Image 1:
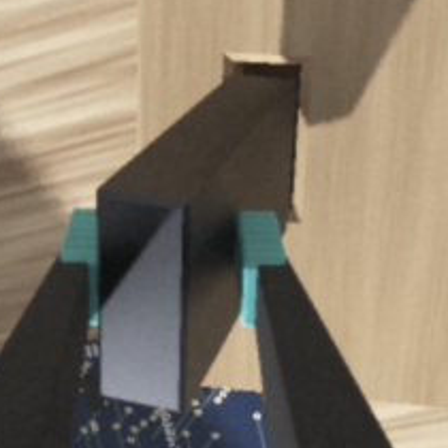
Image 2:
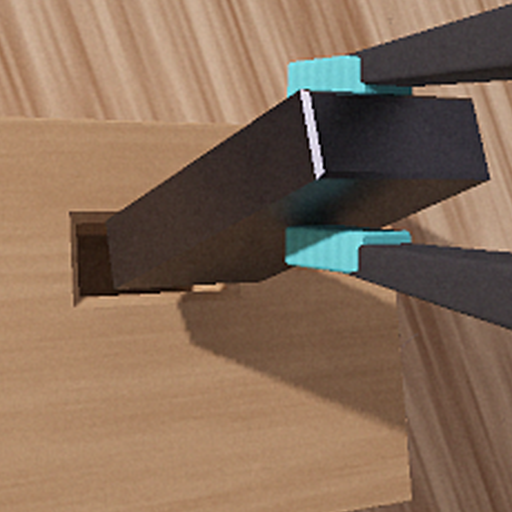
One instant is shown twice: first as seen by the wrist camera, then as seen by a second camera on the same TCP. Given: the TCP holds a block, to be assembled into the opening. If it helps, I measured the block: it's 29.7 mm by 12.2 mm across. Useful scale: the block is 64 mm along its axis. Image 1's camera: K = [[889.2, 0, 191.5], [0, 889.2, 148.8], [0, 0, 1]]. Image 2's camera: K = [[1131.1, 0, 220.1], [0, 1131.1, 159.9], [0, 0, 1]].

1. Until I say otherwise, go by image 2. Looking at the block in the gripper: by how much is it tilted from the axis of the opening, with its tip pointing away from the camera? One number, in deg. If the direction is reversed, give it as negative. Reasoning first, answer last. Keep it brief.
If it were straight, the block would be seen about 29° from end-on
It's seen about 31° from end-on
Its rear end leans 31 - 29 = 2° away from the camera, so its tip points toward the camera
Answer: -2
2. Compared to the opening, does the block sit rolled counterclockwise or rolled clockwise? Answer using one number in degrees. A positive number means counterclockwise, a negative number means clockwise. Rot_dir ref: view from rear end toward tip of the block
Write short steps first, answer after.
Across its tip, its midline runs from (179, 224) to (187, 282)
Matched to the opening, that would run from (179, 224) to (187, 282)
So it's rolled about 0°
Answer: 0
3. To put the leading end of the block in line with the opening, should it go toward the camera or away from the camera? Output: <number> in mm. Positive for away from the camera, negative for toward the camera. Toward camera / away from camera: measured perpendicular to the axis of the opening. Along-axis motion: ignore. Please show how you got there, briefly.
Image 2: tip at (183, 253), opening at (158, 256)
Image 1: tip at (260, 152), opening at (263, 140)
Let g be the gap along the axis, d the offset away from image 2's camera, and s the offset downward in image 2
s ≈ 0.0 mm
In image 2 it looks 4.5 mm out along the axis: 0.46 g + 0.89 d = 4.5
In image 1 it looks 2.3 mm out along the axis: 0.32 g - 0.93 d - 0.19 s = 2.3
Solving: g = 8.7 mm, d = 0.5 mm
Answer: -0.5
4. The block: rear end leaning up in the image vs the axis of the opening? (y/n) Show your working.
Tip at (183, 253)
50 mm back along its center line: (343, 166)
If it were straight, that would be at (351, 229)
The difference has a component of 64.0 px up in the image
At about 7.0 px/mm, that's 64.0 / 7.0 = 9.1 mm
Its rear end leans asin(9.1 / 50) = 10° that way, so its tip points down in the image
Answer: yes
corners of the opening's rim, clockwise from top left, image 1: (232, 62), (302, 66), (292, 213), (227, 209)
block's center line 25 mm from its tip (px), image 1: (224, 198)
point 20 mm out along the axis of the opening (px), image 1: (257, 175)
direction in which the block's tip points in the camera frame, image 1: [0.31, -0.30, 0.90]
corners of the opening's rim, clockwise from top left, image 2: (79, 222), (227, 219), (231, 289), (83, 297)
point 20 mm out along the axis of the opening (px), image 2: (211, 249)
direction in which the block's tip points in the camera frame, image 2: [-0.49, 0.32, 0.81]
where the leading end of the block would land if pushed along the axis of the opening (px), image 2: (160, 256)
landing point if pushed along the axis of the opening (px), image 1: (263, 137)
